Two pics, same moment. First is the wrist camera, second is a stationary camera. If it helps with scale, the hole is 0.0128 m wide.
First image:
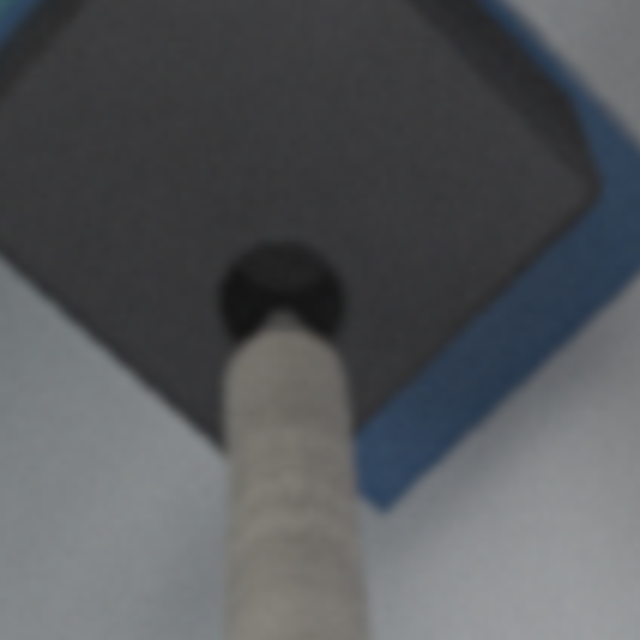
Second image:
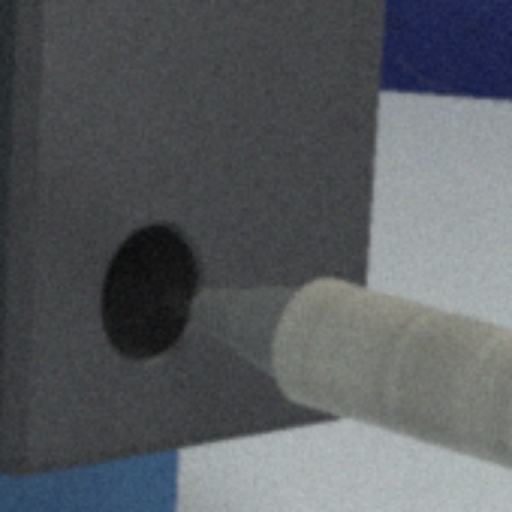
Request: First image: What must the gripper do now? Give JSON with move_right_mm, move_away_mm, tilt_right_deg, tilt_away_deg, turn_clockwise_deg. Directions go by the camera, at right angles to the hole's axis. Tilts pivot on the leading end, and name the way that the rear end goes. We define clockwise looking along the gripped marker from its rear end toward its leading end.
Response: {"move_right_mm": 0.0, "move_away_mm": 0.1, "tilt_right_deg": -2, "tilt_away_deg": -2, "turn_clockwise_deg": 0}
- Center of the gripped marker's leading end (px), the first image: (282, 311)
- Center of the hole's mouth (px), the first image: (282, 305)
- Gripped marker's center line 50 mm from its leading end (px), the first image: (293, 539)
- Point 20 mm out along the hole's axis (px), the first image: (279, 379)
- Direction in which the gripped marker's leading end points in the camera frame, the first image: [-0.03, -0.60, 0.80]
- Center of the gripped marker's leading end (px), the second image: (167, 296)
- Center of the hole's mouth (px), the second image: (153, 294)
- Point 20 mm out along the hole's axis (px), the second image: (309, 330)
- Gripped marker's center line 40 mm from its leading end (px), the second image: (493, 393)
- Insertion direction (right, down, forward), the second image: [-0.69, -0.22, 0.69]
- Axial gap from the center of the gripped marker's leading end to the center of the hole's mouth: 0.0017 m
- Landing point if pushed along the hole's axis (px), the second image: (154, 293)
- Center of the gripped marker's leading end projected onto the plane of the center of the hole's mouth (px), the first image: (282, 305)
